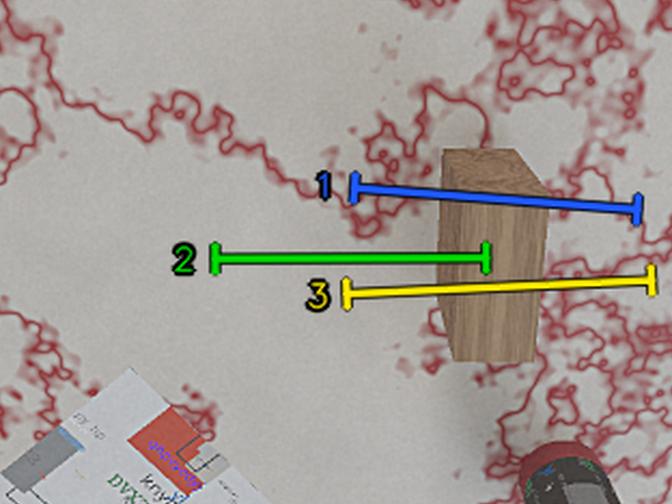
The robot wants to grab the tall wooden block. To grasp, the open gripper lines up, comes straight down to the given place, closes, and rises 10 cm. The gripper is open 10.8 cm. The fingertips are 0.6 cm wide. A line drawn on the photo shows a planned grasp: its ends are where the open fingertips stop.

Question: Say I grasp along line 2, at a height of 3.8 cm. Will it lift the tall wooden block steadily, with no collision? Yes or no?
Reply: No
